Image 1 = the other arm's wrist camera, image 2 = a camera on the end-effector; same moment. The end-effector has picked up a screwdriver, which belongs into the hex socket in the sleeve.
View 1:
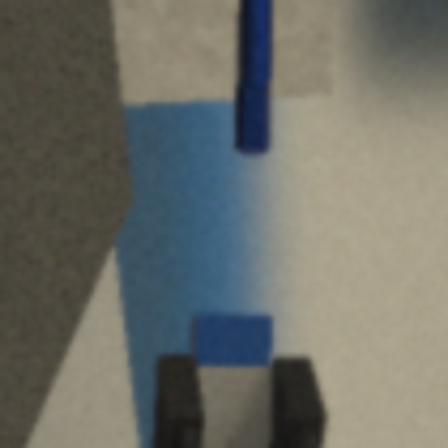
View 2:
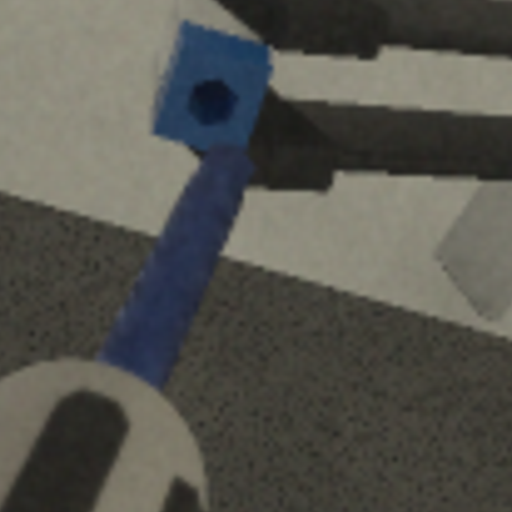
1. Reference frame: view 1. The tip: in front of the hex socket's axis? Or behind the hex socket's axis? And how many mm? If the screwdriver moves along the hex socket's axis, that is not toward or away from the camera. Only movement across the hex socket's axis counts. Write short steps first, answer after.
View 1: tip at (251, 150), hex socket at (230, 314)
View 2: tip at (226, 167), hex socket at (212, 102)
Let g be the gap along the axis, d the offset away from view 1's camera, and s the offset to the right in view 1
s ≈ 3.0 mm
In view 1 it looks 26.1 mm out along the axis: 1.0 g + 0.01 d = 26.1
In view 2 it looks 1.1 mm across the axis (right is positive): -0.87 d + 0.49 s = 1.1
Solving: g = 26.1 mm, d = 0.4 mm
So: 0.4 mm behind
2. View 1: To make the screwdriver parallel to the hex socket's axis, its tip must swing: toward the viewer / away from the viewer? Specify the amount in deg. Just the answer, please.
11° away
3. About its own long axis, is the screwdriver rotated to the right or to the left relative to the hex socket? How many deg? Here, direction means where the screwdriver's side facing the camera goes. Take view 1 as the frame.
7° left
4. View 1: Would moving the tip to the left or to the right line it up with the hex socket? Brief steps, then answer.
Tip at (251, 150), hex socket at (230, 314)
Gap along the axis ≈ 26.1 mm
Pushed straight in, it lands at (249, 314)
Its miss has a component of 18.8 px to the right
Scale that way ≈ 6.3 px/mm
Offset = 18.8 / 6.3 = 3.0 mm
So: Left
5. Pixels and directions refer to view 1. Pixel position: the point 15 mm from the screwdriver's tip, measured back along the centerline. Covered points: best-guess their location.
(254, 64)
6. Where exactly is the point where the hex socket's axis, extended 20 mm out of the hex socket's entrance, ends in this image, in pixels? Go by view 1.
(232, 188)
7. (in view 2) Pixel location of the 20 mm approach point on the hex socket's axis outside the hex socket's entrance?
(216, 170)
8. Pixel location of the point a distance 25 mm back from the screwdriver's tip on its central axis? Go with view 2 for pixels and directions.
(190, 244)
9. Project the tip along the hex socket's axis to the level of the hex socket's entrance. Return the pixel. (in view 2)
(220, 78)
